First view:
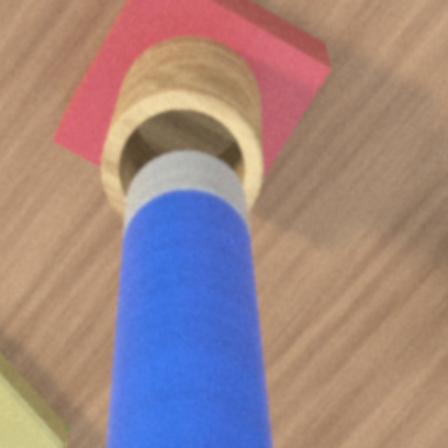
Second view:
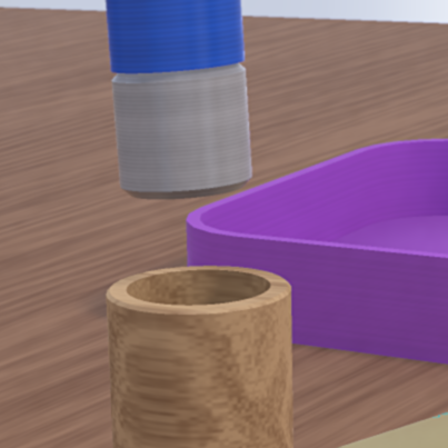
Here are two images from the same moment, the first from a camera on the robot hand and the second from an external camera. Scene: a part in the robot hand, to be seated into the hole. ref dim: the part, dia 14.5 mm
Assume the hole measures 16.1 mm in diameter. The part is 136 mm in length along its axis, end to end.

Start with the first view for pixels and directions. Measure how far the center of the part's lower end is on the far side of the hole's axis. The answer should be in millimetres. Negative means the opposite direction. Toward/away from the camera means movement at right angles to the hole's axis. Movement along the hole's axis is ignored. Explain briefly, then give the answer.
The first view: leading end at (186, 204), hole at (181, 170)
The second view: leading end at (186, 190), hole at (198, 286)
Let g be the gap along the axis, d the offset away from the first view's camera, and s the offset to the right in the first view
s ≈ 1.0 mm
In the first view it looks 4.0 mm out along the axis: 0.3 g + 0.95 d - 0.01 s = 4.0
In the second view it looks 10.7 mm out along the axis: 0.97 g + 0.24 d + 0.02 s = 10.7
Solving: g = 10.8 mm, d = 0.8 mm
Answer: +0.8
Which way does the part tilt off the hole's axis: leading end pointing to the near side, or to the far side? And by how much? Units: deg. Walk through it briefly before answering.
If it were straight, the part would be seen about 19° from end-on
It's seen about 22° from end-on
Its back end leans 22 - 19 = 3° to the far side, so its leading end points to the near side
Answer: 3° to the near side
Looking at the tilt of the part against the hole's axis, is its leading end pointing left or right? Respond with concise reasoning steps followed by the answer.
Leading end at (186, 204)
50 mm back along its center line: (188, 405)
If it were straight, that would be at (167, 378)
The difference has a component of 24.5 px right
At about 10.94 px/mm, that's 24.5 / 10.94 = 2.2 mm
Its back end leans asin(2.2 / 50) = 3° that way, so its leading end points left
Answer: Left
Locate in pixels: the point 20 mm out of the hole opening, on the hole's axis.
(175, 222)
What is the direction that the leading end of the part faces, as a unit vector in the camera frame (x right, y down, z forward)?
[0.03, -0.40, 0.92]
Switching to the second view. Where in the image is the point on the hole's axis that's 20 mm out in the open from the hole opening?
(192, 107)
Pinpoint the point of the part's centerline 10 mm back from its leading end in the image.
(180, 98)
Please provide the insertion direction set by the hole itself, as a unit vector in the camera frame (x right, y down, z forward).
[0.05, 0.95, 0.31]
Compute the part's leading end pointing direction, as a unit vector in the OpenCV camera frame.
[0.09, 0.96, 0.25]
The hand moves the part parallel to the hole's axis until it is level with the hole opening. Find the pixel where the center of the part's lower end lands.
(189, 285)
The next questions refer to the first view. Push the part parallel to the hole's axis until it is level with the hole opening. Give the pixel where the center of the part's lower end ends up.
(189, 177)
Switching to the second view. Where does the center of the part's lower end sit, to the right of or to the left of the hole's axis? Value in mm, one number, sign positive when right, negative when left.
-1.0
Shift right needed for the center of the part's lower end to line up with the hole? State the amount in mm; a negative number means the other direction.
+1.0
